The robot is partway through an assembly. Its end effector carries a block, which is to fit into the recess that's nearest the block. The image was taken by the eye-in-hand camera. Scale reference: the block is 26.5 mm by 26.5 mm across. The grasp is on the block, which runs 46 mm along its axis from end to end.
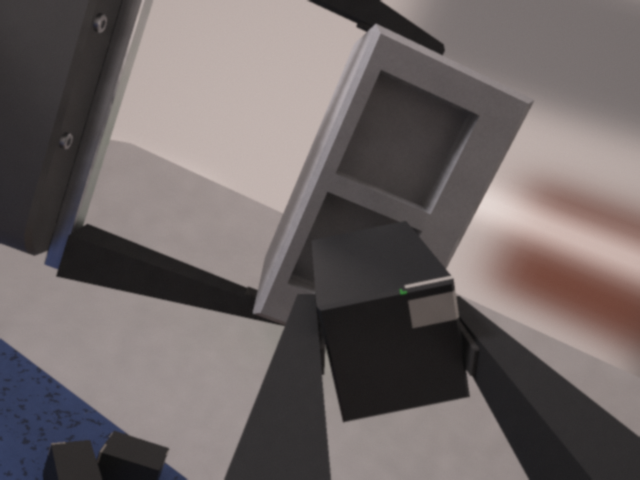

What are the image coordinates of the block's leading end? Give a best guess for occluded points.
(366,273)
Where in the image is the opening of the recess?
(353,257)
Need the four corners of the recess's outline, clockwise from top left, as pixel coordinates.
(327,191), (422,231), (378,318), (287,283)
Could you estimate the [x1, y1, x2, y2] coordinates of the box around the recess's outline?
[287, 191, 422, 318]
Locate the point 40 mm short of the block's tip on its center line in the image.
(391,341)
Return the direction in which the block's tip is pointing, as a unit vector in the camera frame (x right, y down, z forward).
[-0.04, -0.28, 0.96]
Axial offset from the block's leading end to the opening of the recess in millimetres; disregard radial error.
11.8 mm
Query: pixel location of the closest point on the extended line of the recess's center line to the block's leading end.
(358,270)
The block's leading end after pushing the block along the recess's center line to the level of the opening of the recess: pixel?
(361,260)
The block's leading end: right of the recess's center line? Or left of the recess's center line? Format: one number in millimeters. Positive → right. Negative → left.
2.0
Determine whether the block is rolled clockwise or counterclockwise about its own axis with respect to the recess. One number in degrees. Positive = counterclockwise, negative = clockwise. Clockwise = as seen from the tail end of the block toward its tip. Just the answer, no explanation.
35
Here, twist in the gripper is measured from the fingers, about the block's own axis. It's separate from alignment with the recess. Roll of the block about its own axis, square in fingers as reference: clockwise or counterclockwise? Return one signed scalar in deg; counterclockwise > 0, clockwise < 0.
13
